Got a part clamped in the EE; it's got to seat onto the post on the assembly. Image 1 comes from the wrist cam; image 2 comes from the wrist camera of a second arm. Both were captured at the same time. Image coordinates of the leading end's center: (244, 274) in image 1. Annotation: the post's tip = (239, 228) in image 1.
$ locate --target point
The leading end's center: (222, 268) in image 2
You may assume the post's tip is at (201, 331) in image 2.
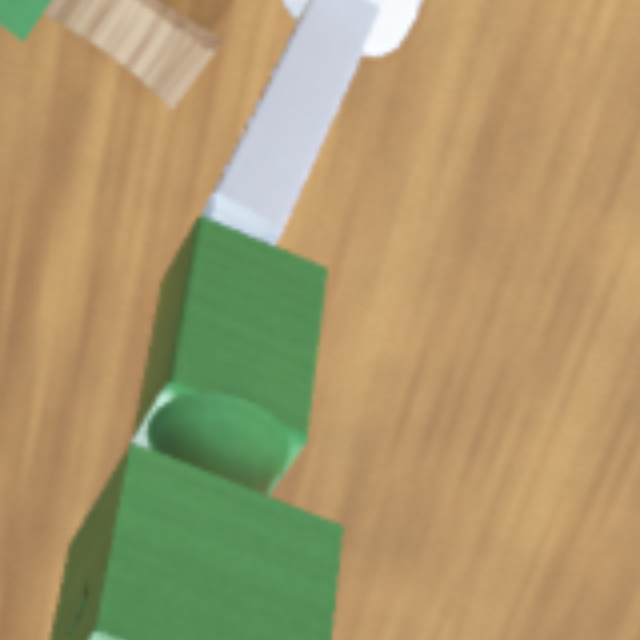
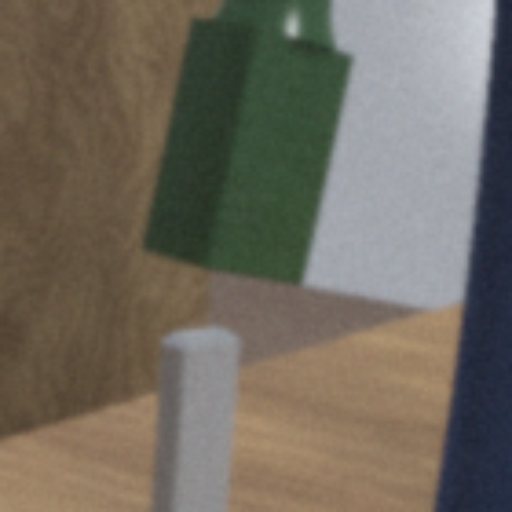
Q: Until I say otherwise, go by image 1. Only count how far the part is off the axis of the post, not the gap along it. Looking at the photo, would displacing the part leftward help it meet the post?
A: Yes
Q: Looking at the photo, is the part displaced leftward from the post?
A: No
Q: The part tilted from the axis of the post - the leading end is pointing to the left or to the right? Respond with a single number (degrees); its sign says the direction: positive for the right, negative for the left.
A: -11
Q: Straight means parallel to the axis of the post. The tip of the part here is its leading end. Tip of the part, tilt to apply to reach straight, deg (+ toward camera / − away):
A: -3°
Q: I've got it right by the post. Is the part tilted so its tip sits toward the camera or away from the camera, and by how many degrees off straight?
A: Tip toward the camera, 3°
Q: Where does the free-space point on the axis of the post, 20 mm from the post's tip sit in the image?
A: (180, 352)
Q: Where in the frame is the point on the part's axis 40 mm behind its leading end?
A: (194, 598)
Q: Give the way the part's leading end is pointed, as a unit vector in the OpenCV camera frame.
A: [0.16, -0.79, 0.59]
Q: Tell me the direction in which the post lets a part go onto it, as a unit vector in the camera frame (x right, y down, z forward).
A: [0.32, -0.70, 0.64]
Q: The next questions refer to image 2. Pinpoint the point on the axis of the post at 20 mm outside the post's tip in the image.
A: (214, 115)
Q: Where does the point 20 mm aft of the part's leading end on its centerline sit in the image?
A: (268, 57)
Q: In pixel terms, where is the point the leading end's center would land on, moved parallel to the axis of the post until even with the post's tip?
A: (218, 329)
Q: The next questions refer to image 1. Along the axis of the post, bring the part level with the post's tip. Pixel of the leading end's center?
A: (260, 239)
